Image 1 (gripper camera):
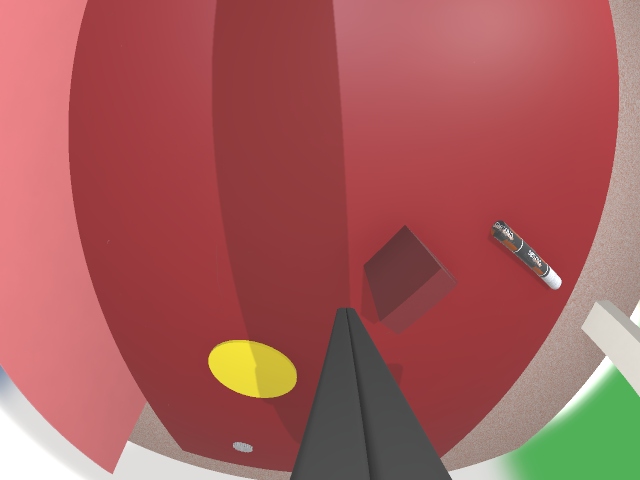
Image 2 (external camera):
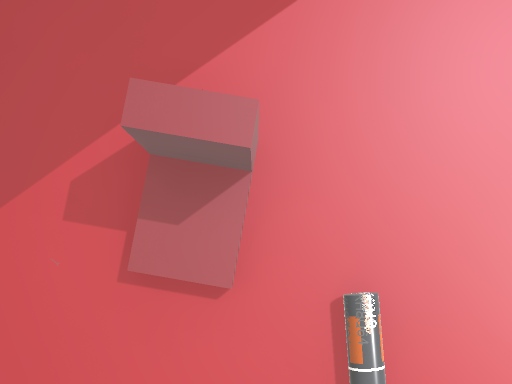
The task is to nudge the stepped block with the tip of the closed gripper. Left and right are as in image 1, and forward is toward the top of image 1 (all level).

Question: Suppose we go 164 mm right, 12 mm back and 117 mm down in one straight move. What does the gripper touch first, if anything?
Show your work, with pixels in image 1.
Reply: Path of the gripper's tip: [345, 312] to [501, 232]
Height above the table: 110 mm to -7 mm
After 69 mm, a finger hits the stepped block at [441, 267].
Answer: The stepped block
